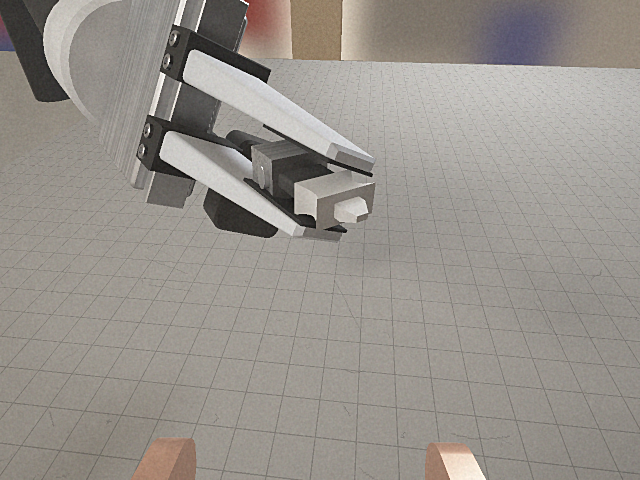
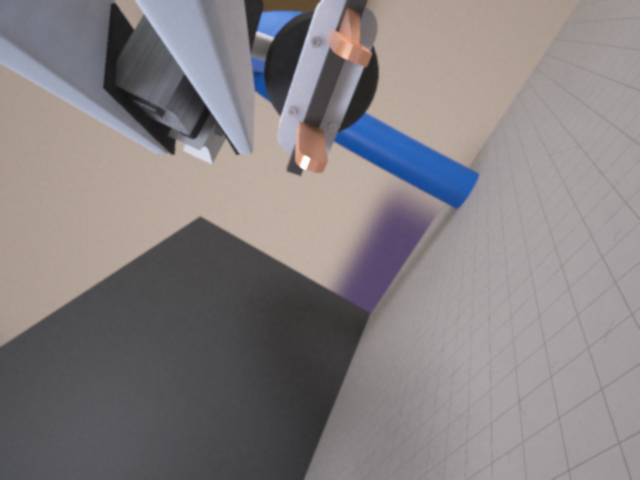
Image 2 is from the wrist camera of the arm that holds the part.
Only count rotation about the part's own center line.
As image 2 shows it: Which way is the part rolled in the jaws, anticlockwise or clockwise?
Clockwise
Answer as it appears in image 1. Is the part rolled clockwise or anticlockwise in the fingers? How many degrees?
Anticlockwise, 26°
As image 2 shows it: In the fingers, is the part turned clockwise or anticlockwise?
Clockwise
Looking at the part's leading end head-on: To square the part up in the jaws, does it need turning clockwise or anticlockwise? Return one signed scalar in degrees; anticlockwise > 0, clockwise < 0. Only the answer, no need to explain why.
-26
